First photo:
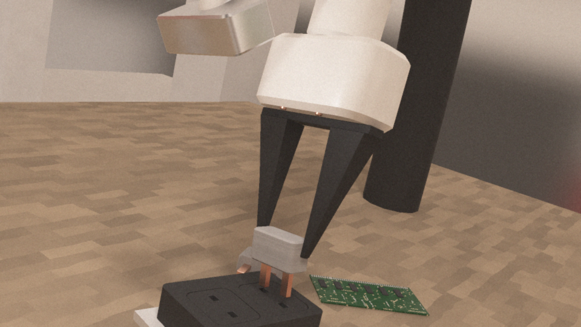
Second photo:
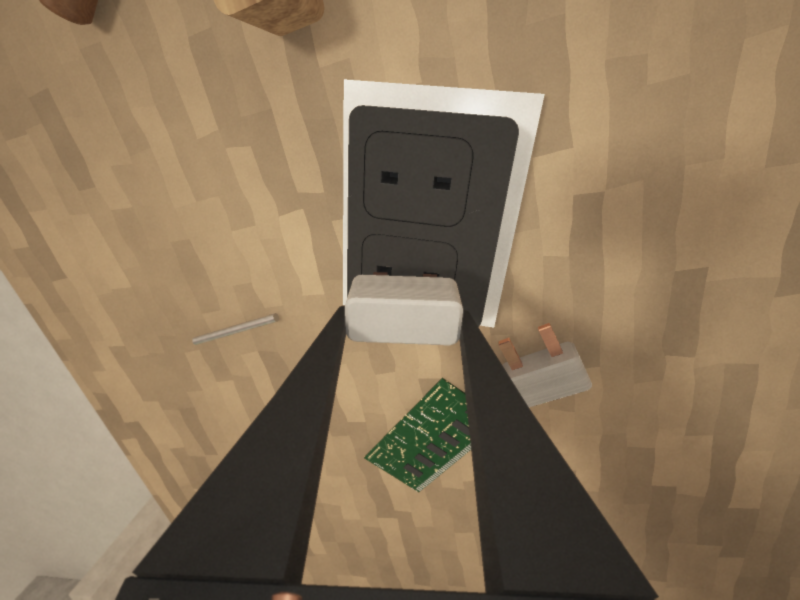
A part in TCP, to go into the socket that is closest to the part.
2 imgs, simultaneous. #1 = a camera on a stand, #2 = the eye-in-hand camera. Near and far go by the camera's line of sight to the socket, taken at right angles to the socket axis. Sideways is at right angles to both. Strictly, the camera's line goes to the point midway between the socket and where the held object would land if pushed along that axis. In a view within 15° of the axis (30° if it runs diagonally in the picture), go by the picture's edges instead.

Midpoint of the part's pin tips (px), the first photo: (274, 291)
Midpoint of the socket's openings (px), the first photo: (273, 297)
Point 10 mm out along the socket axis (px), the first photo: (276, 284)
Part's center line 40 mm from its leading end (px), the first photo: (281, 234)
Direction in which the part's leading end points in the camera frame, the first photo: [-0.14, 0.98, 0.11]
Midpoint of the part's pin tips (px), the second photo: (405, 276)
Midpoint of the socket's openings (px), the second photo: (407, 274)
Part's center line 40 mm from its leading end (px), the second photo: (403, 323)
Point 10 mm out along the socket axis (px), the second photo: (403, 283)
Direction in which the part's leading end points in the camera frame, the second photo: [0.03, -0.47, 0.88]
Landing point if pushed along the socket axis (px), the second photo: (406, 272)
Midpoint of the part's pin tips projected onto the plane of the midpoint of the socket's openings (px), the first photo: (272, 297)
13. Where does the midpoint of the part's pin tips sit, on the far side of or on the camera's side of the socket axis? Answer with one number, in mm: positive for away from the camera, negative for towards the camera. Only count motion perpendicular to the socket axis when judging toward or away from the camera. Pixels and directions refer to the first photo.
-1
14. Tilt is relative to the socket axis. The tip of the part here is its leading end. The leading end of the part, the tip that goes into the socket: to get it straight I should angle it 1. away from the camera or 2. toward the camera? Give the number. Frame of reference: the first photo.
1
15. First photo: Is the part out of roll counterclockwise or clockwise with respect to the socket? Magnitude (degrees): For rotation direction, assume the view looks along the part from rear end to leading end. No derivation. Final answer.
Counterclockwise, 2 degrees
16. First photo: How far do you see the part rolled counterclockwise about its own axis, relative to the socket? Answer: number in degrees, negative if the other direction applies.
2
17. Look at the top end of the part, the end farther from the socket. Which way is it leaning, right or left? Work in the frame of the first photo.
Left
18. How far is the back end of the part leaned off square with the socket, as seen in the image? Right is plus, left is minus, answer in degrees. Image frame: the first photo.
-5°
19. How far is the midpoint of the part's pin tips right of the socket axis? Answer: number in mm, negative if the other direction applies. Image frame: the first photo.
0
